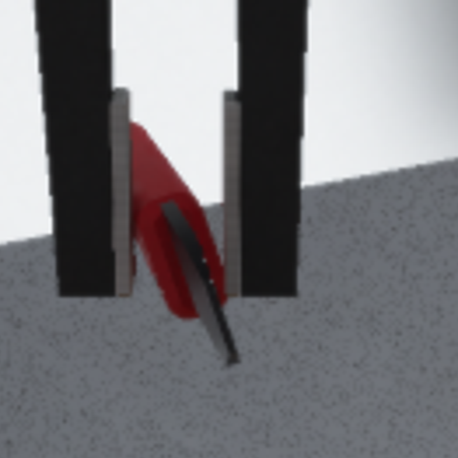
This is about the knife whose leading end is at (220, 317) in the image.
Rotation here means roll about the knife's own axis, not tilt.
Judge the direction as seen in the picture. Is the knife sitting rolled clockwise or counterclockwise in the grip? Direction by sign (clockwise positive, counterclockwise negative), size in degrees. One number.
-18
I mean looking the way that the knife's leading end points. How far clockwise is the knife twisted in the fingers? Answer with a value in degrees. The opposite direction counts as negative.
18
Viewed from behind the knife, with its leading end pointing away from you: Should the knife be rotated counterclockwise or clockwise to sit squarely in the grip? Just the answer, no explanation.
counterclockwise
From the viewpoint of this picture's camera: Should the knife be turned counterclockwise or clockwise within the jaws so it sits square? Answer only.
clockwise
